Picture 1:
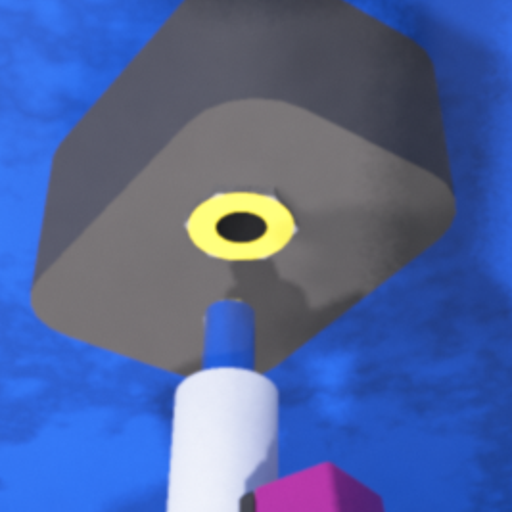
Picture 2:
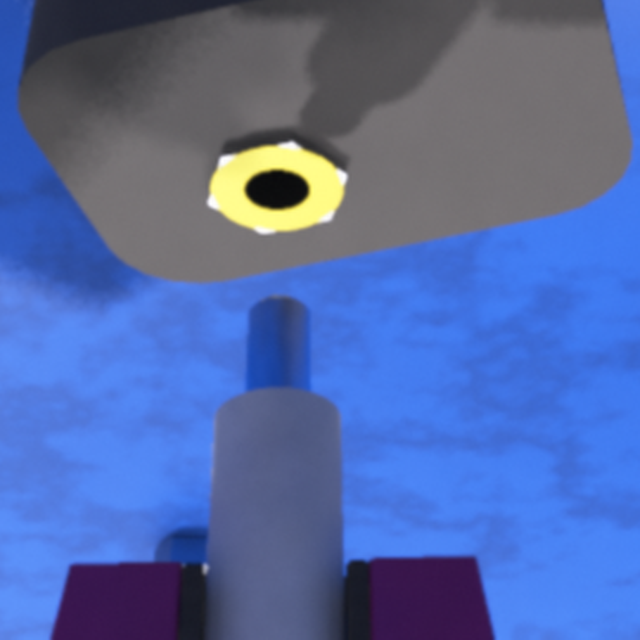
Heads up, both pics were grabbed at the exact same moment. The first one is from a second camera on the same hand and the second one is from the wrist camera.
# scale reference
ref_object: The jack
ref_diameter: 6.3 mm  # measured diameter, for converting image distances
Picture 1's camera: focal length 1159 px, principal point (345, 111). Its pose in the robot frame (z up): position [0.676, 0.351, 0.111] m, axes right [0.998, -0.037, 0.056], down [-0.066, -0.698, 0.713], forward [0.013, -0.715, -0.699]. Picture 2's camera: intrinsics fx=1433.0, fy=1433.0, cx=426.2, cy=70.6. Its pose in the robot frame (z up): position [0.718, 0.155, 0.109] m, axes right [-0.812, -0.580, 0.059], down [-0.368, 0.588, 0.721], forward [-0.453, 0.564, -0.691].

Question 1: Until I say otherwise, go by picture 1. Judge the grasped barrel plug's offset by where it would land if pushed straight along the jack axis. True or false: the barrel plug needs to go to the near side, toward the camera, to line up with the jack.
False

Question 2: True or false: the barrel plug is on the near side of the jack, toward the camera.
True

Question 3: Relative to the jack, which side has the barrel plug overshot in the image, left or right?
Left

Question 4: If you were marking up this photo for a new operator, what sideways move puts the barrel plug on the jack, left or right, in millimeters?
Right, 1.1 mm

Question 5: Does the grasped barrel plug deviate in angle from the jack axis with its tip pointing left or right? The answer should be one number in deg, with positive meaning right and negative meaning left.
+1
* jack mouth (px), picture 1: (241, 227)
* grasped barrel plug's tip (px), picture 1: (230, 308)
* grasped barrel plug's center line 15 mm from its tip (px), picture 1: (226, 431)
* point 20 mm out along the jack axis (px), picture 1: (240, 375)
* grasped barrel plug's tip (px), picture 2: (279, 306)
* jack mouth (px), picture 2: (277, 189)
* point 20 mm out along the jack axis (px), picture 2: (274, 376)
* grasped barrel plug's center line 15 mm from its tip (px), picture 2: (277, 464)
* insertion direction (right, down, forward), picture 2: [-0.06, -0.72, 0.69]
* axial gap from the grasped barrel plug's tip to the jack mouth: 12.1 mm
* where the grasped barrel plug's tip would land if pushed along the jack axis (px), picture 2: (281, 198)
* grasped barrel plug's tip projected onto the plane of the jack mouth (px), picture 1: (231, 222)
